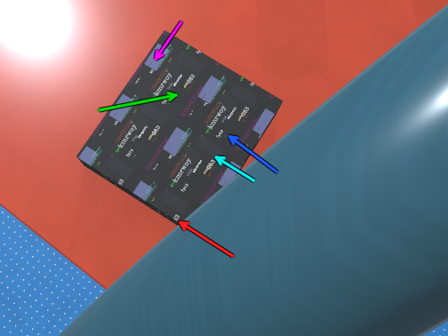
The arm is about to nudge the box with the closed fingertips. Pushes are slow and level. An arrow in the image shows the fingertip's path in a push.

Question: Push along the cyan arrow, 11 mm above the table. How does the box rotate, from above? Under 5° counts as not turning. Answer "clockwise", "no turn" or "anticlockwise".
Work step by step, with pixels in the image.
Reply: The push goes from [253, 180] to [216, 157].
In the image, it goes mostly left.
The center of mass is at [181, 134].
The push's line passes through the center of mass.
Pushing left, through the center of mass, slides it with almost no turn.
Answer: no turn
